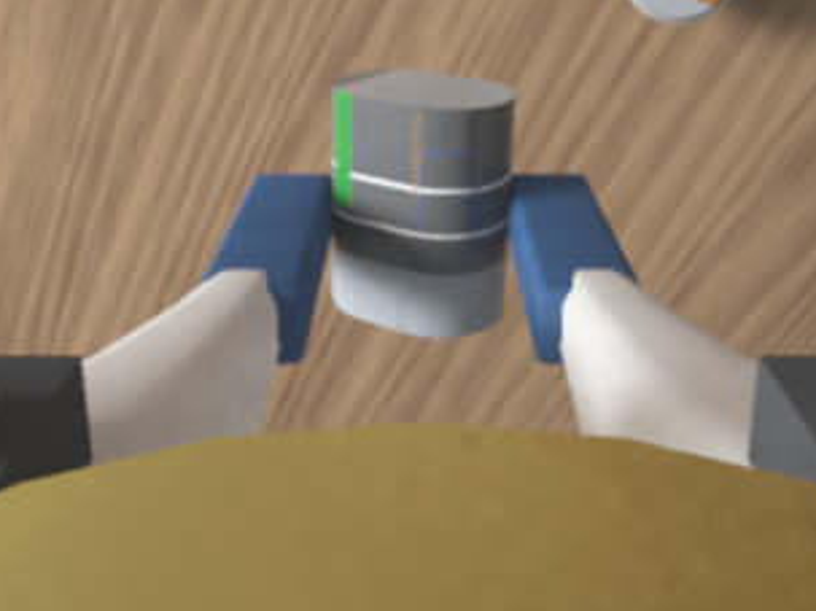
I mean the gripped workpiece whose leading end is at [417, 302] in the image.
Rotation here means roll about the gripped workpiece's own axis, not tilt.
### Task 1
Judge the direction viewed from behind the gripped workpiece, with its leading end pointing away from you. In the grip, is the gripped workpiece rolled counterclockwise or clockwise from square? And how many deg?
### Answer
Clockwise, 31°

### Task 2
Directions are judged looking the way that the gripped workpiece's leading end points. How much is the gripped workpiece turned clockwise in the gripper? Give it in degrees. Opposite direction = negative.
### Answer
31

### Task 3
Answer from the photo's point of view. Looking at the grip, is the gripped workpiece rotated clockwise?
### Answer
Yes
